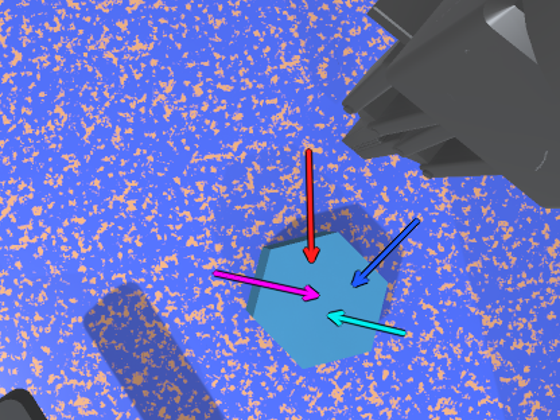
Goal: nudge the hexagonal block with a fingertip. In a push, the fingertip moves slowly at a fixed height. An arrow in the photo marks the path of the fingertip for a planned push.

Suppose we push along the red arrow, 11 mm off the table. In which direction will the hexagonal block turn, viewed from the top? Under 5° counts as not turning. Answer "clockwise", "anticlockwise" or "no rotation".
no rotation
